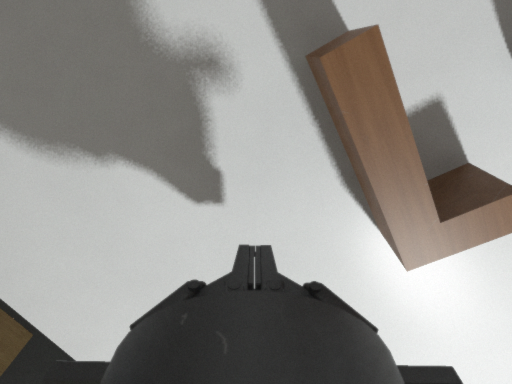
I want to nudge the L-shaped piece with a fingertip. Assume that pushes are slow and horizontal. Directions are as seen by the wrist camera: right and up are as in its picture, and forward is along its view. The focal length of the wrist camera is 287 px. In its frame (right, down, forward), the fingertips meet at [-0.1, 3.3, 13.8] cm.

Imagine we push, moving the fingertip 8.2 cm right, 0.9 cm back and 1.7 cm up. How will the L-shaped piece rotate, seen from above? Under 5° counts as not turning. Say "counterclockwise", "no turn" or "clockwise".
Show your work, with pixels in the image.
The push goes from [254, 259] to [436, 227].
In the image, it goes mostly right.
The center of mass is at [400, 170]. Projected to the push's height, it's at [411, 180].
The push's line passes below the center of mass.
Pushing right, below the center of mass, turns it counterclockwise.
Answer: counterclockwise
